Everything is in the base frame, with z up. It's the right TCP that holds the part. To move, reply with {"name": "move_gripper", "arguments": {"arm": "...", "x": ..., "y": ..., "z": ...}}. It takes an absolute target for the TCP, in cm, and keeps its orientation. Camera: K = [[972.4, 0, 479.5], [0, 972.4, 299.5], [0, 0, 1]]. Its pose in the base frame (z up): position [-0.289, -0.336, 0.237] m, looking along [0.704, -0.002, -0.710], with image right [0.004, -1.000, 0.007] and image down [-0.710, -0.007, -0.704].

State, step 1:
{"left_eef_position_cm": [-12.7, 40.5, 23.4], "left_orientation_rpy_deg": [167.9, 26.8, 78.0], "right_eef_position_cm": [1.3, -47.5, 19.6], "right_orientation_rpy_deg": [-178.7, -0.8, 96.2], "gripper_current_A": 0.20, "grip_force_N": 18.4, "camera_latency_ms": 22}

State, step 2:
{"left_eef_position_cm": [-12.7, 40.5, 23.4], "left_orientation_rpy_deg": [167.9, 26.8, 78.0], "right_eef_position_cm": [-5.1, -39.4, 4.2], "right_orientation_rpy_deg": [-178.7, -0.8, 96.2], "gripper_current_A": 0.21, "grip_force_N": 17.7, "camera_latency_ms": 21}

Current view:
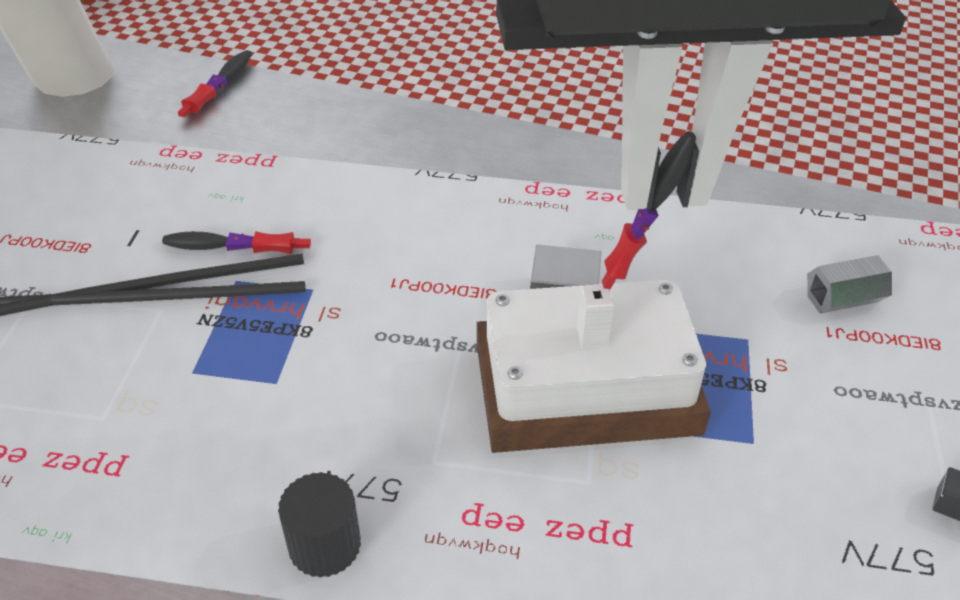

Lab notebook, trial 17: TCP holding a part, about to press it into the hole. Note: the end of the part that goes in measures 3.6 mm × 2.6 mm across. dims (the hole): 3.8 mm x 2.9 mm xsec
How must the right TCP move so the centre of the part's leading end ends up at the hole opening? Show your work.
Now at [-5.1, -39.4, 4.2]
Move by [-0.3, 0.3, -0.1]
x: -5.1 - 0.3 = -5.4
y: -39.4 + 0.3 = -39.1
z: 4.2 - 0.1 = 4.1
Final answer: {"name": "move_gripper", "arguments": {"arm": "right", "x": -5.4, "y": -39.1, "z": 4.1}}
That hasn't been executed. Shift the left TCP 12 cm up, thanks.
{"name": "move_gripper", "arguments": {"arm": "left", "x": -12.7, "y": 40.5, "z": 35.4}}
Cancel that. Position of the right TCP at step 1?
[1.3, -47.5, 19.6]
